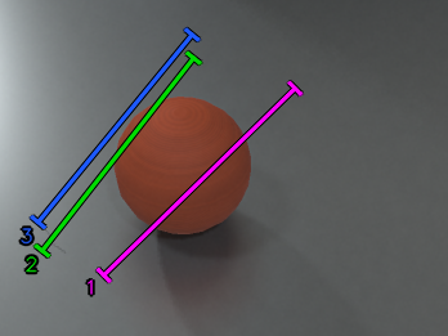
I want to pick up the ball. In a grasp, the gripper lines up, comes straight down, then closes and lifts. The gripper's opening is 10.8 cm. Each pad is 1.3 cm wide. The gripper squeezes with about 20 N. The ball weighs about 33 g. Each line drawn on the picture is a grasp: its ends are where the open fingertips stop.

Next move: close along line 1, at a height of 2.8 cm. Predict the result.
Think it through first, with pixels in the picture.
Open fingertips: (103, 275) and (295, 88)
Way in: clear.
The fingers overlap it by 1.8 cm from their tips.
Width at the pads: 4.2 cm
Once gripped, the pads press on it about 20° from head-on.
Weight: about 33 g
Center of mass: (182, 165), 1.3 cm horizontally from the middle of where it's gripped
The pads can hold that.
Answer: It's held firmly, and lifts cleanly.
